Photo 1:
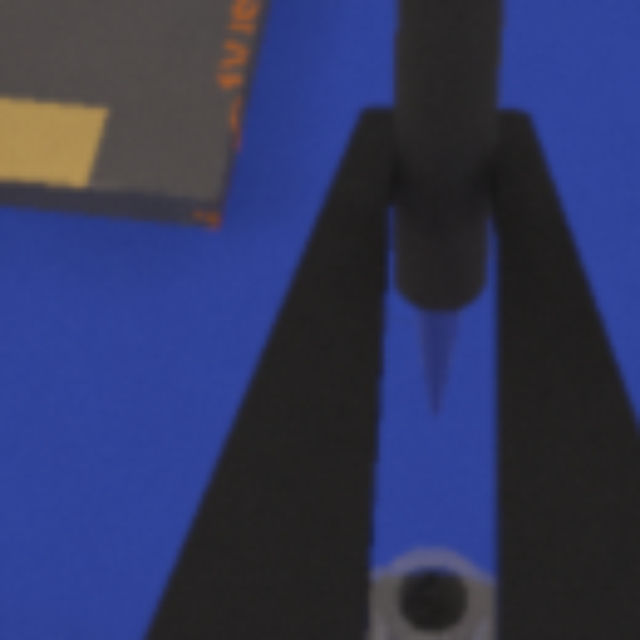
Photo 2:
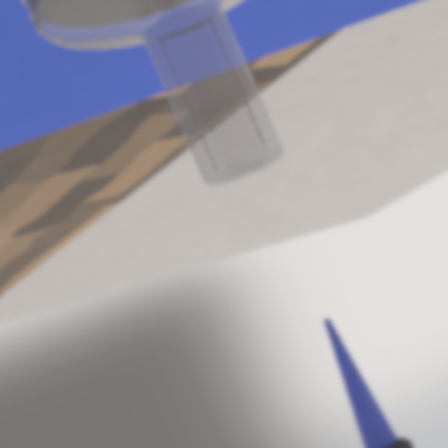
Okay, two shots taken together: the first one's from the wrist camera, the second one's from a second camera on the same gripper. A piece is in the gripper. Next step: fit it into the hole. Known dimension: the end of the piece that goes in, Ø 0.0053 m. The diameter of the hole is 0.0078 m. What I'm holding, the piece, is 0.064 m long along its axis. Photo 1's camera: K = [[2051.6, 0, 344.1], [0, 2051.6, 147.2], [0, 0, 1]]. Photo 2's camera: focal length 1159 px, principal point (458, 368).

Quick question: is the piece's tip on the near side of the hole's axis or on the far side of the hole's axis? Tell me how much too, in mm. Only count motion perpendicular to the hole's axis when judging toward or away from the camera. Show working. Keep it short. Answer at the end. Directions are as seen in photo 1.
Photo 1: tip at (434, 412), hole at (432, 598)
Photo 2: tip at (326, 318), hole at (245, 167)
Let g be the gap along the axis, d the offset away from photo 1's camera, and s the offset to the right in photo 1
s ≈ -0.2 mm
In photo 1 it looks 18.2 mm out along the axis: 0.44 g + 0.9 d = 18.2
In photo 2 it looks 24.8 mm out along the axis: 0.98 g + 0.19 d + 0.05 s = 24.8
Solving: g = 23.6 mm, d = 8.7 mm
Answer: Far side, 8.7 mm
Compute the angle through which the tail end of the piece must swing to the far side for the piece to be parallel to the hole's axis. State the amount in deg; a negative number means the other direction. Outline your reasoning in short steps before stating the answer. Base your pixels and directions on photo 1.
If it were straight, the piece would be seen about 31° from end-on
It's seen about 35° from end-on
Its tail end leans 35 - 31 = 4° to the far side, so its tip points to the near side
Answer: -4
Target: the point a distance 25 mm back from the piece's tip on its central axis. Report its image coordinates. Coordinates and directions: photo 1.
(440, 255)
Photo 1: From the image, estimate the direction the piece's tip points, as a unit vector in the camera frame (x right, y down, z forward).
[0.01, 0.67, 0.74]
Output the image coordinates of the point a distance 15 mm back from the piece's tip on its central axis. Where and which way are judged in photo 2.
(366, 410)
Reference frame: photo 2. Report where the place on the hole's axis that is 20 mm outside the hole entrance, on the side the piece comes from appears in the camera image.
(301, 297)
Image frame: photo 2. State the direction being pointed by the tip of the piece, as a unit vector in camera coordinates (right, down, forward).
[-0.39, -0.92, -0.09]
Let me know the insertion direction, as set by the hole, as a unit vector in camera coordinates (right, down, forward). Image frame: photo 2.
[-0.39, -0.92, -0.03]
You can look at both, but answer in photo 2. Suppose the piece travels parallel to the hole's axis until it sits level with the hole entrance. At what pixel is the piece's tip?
(263, 172)
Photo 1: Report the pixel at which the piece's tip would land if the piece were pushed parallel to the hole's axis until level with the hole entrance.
(432, 526)
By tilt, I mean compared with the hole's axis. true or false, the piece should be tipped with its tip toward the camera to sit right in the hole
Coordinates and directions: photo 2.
false
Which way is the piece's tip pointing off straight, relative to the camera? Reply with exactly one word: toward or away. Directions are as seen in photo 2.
toward
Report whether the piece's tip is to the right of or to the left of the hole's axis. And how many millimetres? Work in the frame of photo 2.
Right, 2.1 mm
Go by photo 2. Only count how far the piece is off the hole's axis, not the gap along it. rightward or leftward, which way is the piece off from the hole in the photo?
rightward
